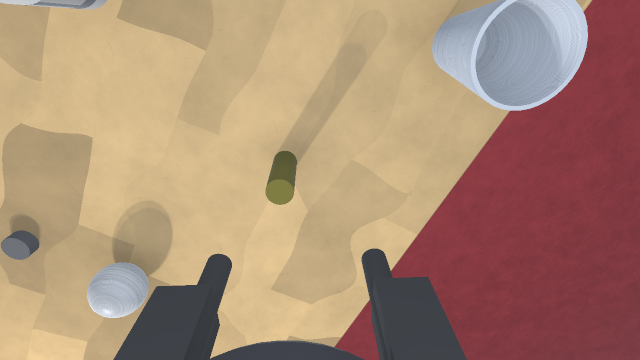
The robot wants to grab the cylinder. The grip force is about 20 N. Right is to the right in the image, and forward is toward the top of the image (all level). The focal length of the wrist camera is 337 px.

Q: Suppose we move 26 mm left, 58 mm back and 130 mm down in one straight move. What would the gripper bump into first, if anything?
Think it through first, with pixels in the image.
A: Path of the gripper's tip: [296, 260] to [275, 221]
Height above the table: 180 mm to 50 mm
Nothing is in the way.
Answer: Nothing
